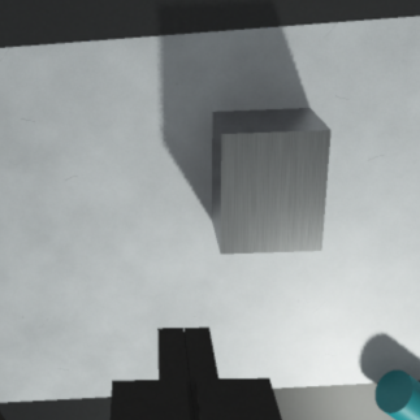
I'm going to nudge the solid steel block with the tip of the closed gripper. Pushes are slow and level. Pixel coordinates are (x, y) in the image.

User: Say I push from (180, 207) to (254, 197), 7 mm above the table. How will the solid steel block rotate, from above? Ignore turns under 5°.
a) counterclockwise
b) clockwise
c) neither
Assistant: a
